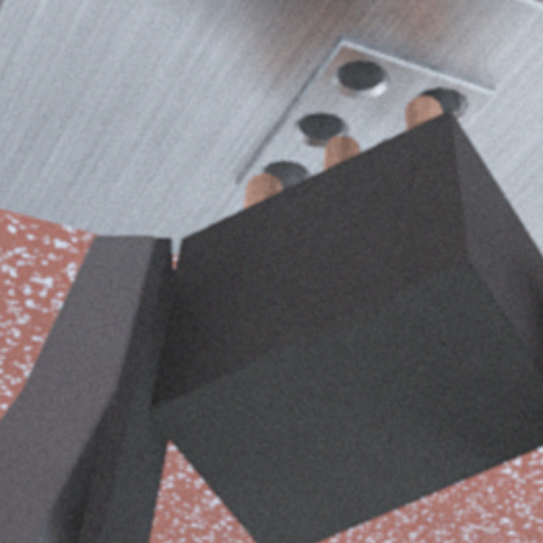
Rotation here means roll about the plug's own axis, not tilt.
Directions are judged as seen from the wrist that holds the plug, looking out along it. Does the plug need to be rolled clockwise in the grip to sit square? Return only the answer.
Yes
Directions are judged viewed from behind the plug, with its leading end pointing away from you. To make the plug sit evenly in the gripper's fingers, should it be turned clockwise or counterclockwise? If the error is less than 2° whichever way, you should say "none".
Clockwise
